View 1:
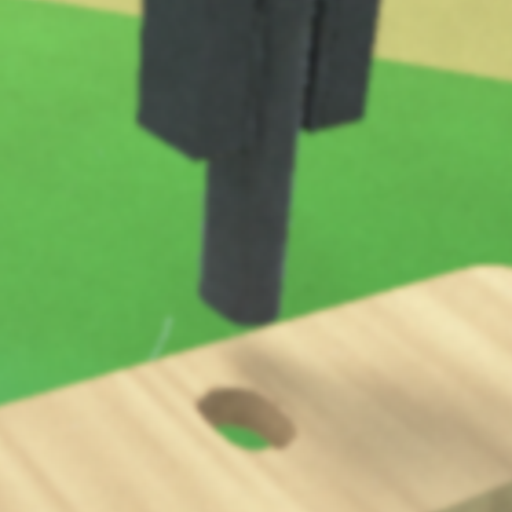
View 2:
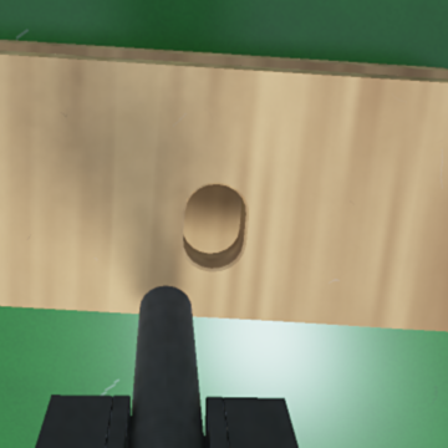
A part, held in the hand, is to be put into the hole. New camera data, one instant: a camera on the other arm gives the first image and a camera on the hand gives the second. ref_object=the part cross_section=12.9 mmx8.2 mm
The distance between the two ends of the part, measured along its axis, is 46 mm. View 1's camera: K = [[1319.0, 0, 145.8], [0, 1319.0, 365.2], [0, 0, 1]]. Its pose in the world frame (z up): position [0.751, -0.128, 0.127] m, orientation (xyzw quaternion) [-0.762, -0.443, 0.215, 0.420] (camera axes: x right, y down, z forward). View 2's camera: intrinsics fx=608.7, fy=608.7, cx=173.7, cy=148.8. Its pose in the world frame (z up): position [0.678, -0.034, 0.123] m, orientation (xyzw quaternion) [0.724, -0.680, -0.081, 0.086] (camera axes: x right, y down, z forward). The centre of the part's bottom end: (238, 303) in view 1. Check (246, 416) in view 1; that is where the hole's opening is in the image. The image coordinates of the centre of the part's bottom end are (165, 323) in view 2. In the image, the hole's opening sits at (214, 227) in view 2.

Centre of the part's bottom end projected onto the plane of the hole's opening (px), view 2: (166, 300)
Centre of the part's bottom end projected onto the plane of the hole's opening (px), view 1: (234, 351)
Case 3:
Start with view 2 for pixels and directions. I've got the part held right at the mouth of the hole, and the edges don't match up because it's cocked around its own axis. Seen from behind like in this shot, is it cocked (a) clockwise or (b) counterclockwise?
b
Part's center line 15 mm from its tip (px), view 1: (247, 202)
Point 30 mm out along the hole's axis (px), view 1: (269, 204)
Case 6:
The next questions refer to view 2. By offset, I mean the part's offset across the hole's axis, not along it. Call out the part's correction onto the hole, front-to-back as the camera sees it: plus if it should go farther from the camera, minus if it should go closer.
-12.3 mm
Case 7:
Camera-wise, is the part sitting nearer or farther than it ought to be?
farther
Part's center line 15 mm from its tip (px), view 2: (166, 382)
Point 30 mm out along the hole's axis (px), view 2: (231, 322)
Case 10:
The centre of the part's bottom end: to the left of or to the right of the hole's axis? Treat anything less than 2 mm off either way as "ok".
Left
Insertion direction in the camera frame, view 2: [0.00, -0.23, 0.97]
